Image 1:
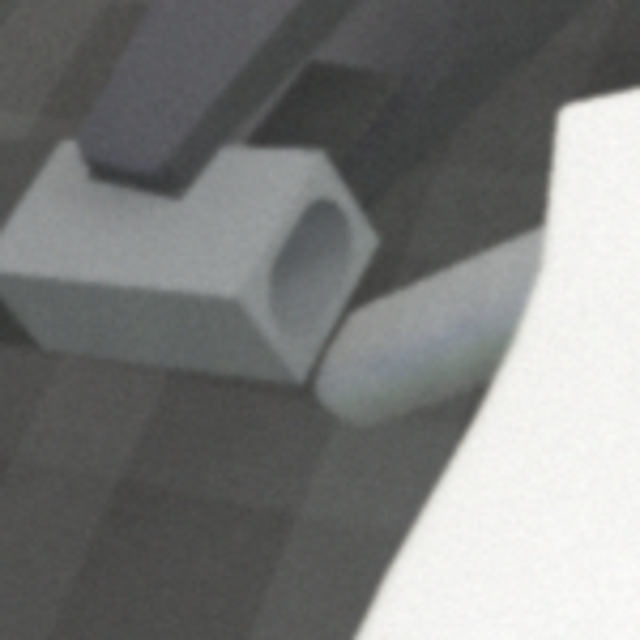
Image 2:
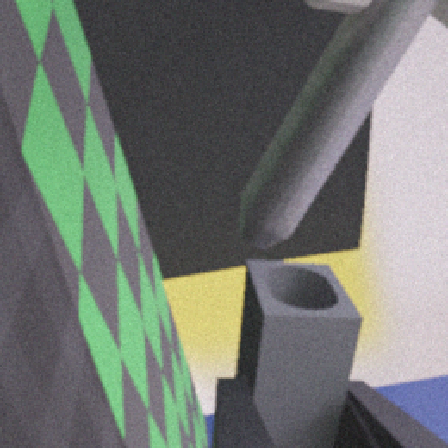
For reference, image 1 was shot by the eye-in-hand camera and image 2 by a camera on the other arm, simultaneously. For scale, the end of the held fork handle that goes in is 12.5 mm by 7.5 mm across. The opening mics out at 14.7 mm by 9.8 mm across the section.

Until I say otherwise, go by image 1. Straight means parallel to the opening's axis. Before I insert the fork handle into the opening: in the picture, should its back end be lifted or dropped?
Dropped
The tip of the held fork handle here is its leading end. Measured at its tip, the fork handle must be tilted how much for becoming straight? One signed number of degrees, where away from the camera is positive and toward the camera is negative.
-15°
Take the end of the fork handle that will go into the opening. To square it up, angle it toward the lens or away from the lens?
Toward the lens
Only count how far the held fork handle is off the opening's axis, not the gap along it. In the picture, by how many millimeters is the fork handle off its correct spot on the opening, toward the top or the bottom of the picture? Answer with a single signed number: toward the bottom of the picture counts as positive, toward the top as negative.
+10.2 mm
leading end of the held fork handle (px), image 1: [339, 377]
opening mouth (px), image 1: [311, 267]
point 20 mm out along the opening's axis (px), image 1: [485, 281]
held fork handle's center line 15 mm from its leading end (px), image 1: [442, 335]
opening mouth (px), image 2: [300, 286]
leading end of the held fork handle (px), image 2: [252, 235]
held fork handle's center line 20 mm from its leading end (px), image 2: [321, 121]
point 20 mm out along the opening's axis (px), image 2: [318, 146]
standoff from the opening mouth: 4.4 mm
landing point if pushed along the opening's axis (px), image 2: [250, 262]
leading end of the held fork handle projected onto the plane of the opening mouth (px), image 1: [303, 373]
